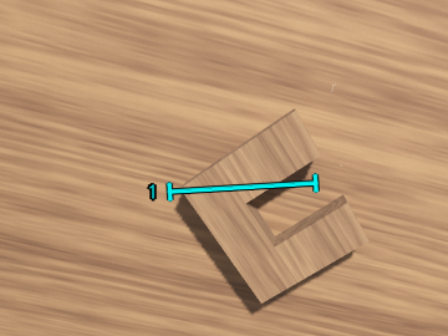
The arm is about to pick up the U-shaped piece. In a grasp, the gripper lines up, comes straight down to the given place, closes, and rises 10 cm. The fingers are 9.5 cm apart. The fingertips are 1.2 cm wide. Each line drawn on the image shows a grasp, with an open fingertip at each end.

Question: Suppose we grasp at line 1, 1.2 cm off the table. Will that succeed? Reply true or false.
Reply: true
